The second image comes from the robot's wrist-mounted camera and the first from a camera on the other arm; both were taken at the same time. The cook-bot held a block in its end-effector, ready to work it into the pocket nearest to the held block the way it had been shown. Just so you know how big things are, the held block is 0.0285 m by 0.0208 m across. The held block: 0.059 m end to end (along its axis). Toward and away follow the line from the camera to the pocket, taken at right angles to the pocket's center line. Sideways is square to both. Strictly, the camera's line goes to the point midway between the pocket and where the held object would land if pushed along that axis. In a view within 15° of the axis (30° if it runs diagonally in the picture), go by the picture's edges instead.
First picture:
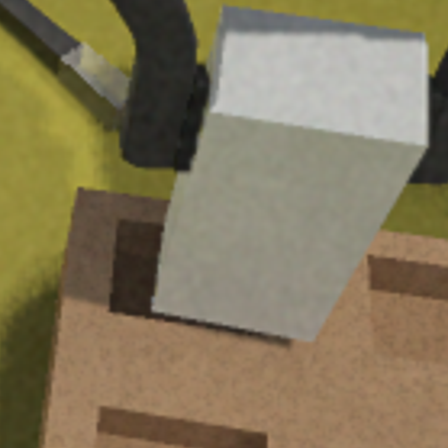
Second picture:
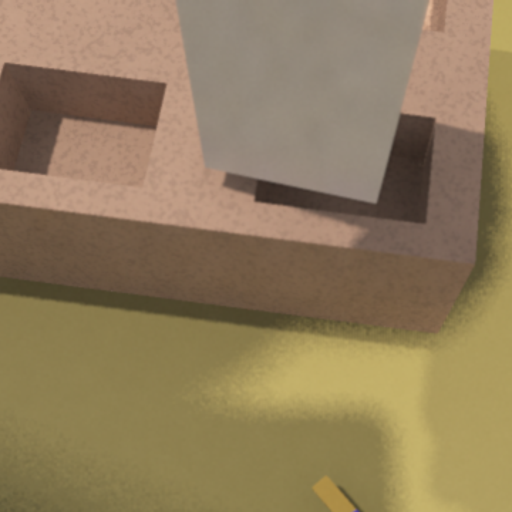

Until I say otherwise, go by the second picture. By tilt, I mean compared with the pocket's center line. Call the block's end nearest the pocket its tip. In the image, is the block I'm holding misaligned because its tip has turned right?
No

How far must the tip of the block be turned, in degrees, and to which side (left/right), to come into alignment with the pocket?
2 degrees, right

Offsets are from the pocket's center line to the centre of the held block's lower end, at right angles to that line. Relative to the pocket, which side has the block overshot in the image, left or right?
Left

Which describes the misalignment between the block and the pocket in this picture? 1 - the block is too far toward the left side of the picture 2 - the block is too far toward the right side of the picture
1

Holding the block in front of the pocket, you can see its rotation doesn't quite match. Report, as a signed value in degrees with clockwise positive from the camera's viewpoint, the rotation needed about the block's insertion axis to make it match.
-4 degrees

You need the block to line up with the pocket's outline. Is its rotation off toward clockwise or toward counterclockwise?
It's off toward clockwise.

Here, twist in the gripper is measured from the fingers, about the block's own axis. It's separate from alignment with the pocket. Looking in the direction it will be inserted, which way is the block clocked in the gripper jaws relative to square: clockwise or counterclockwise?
Clockwise

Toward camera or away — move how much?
1.9 mm toward the camera.
